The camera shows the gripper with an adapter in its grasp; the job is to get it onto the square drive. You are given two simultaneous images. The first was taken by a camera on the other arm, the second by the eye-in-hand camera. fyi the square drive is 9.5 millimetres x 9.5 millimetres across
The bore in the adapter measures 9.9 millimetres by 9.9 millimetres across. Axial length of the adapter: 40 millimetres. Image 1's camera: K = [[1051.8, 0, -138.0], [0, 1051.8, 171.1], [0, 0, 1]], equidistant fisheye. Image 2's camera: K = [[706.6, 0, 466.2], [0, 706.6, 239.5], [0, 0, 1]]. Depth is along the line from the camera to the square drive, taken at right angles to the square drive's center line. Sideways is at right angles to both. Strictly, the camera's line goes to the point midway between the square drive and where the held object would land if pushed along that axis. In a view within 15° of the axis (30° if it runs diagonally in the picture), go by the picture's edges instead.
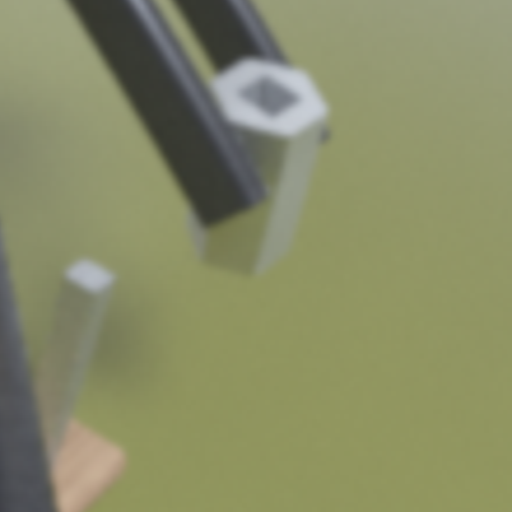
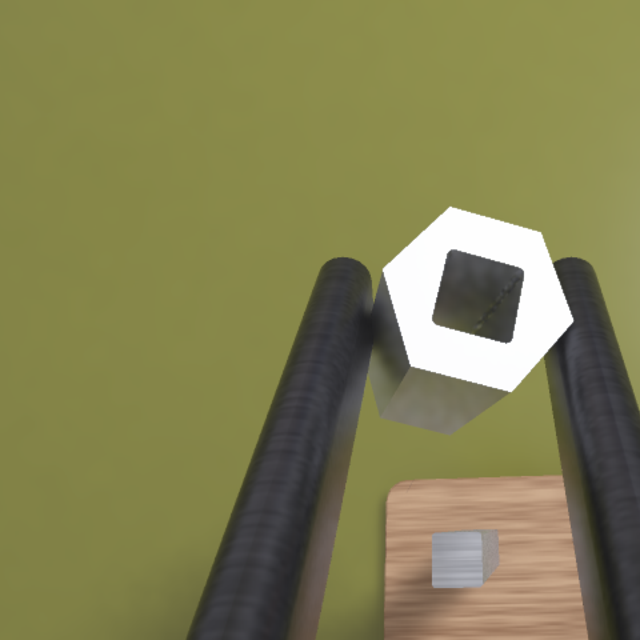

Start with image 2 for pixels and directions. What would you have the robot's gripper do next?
Swing the adapter's rear end 16° to the left, pivoting on its leading end. Twist it 14° anticlockwise, as seen from its rear end. Shift the adapter 2.2 mm to the right and 31.0 mm toward the bottom of the picture. Then slide it straight on.
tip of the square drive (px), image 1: [89, 275]
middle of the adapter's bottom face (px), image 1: [236, 238]
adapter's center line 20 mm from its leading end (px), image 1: [252, 170]
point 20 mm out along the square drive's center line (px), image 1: [109, 205]
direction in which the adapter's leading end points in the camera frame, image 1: [0.08, 0.73, 0.68]
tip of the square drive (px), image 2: [457, 559]
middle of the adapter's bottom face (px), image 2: [429, 366]
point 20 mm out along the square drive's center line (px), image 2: [444, 565]
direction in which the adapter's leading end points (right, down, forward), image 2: [-0.20, 0.38, 0.91]
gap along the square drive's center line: 26.6 mm
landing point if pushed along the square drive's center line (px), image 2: [446, 393]
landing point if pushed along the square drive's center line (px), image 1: [202, 333]

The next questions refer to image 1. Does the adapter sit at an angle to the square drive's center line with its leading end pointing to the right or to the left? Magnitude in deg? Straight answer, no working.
5° right

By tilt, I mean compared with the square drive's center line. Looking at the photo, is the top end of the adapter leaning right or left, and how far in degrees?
Left, 5°

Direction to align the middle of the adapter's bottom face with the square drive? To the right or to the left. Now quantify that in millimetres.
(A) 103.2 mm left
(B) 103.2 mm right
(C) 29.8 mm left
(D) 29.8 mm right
C

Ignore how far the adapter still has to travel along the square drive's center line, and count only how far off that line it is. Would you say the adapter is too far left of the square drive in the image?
No
